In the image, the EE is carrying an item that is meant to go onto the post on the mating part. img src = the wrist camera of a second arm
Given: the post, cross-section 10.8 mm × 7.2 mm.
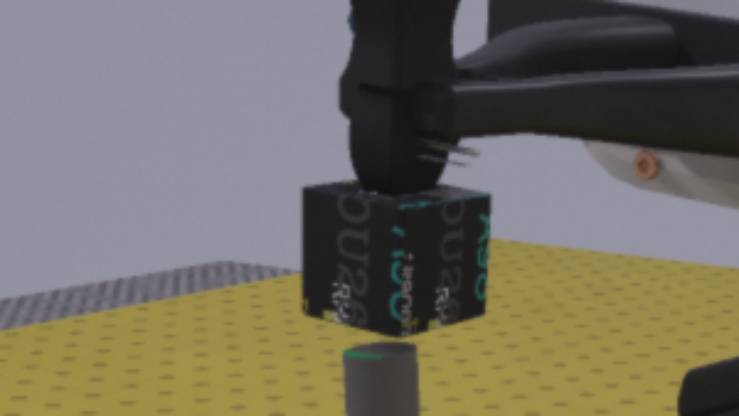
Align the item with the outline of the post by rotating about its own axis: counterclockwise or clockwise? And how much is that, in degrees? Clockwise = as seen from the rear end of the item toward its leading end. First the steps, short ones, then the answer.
Across its leading end, its midline runs from (346, 303) to (446, 327)
Matched to the post, that would run from (347, 303) to (445, 327)
So it's rolled about 1° counterclockwise
Final answer: 1° clockwise

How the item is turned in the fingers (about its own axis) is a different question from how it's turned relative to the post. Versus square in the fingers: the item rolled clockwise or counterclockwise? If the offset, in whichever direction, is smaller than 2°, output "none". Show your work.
Across its leading end, its midline runs from (346, 303) to (446, 327)
Square in the fingers, that would run from (350, 302) to (442, 328)
So it's rolled about 6° counterclockwise
Final answer: Counterclockwise

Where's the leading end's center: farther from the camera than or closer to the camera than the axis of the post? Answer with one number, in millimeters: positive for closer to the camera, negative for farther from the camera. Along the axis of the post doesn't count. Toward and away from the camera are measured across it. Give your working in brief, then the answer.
Leading end at (395, 315), post at (380, 349)
Gap along the axis ≈ 3.5 mm
Pushed straight on, it lands at (396, 341)
Its miss has a component of 7.3 px farther from the camera
Scale that way ≈ 1.64 px/mm
Offset = 7.3 / 1.64 = 4.5 mm
Final answer: -4.5

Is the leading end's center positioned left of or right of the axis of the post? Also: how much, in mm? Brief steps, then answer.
Leading end at (395, 315), post at (380, 349)
Gap along the axis ≈ 3.5 mm
Pushed straight on, it lands at (396, 341)
Its miss has a component of 16.8 px right
Scale that way ≈ 7.85 px/mm
Offset = 16.8 / 7.85 = 2.1 mm
Final answer: 2.1 mm right

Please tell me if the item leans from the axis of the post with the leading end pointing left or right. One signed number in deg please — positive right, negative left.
-4

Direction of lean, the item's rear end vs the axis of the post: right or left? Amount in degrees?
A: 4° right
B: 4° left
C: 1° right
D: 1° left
A

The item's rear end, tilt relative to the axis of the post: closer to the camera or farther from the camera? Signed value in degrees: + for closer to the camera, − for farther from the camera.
3

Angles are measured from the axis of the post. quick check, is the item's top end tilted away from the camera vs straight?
no
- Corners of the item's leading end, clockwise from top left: (297, 314), (391, 292), (488, 315), (400, 340)
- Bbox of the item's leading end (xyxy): [297, 292, 488, 340]
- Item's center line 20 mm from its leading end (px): (400, 154)
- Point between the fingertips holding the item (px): (386, 103)
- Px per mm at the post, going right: 7.9
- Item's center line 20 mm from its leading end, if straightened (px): (388, 153)
